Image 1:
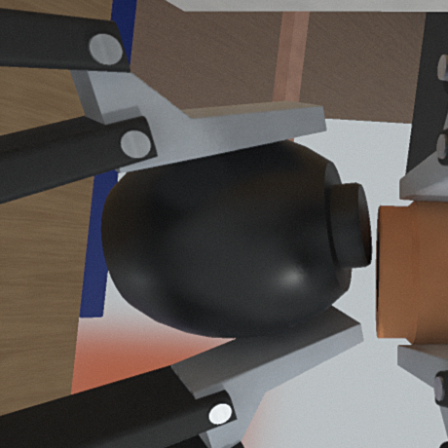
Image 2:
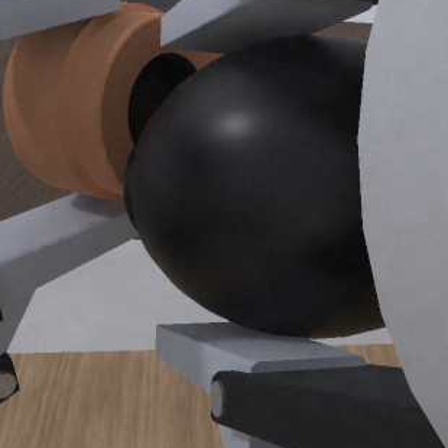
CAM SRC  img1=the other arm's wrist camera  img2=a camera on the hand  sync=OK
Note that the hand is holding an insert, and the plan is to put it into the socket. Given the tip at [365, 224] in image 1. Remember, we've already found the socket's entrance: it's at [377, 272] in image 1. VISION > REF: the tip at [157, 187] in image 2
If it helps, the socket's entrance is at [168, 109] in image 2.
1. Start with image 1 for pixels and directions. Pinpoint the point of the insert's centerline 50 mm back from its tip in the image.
[151, 244]
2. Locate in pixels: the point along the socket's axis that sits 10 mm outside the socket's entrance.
[336, 271]
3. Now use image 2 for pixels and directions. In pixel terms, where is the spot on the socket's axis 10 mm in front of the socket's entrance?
[211, 116]
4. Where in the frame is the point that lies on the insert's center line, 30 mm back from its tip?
[311, 187]
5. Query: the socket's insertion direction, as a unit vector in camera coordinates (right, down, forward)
[-0.82, -0.18, 0.55]
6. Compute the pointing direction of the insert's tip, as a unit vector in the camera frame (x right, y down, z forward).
[-0.88, -0.02, 0.47]
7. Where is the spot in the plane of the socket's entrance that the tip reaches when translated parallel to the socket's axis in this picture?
[143, 184]
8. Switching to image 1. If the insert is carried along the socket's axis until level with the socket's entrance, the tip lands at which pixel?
[379, 225]
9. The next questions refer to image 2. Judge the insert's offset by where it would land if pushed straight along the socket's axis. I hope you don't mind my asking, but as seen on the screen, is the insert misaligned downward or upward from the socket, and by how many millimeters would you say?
Downward, 13.8 mm
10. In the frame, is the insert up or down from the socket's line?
It's down from the line in the frame.
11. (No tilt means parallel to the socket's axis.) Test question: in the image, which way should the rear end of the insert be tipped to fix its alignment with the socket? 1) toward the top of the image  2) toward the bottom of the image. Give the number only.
2
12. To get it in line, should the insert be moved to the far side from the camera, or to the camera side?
To the far side from the camera, 2.8 mm.
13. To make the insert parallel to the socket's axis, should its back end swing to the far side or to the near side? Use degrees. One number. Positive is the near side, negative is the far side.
5
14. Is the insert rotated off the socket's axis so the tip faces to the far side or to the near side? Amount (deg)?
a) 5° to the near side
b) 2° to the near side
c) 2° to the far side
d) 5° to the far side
a
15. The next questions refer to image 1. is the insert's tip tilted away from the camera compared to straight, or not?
no
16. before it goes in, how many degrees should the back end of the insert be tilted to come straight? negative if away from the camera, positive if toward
+9°
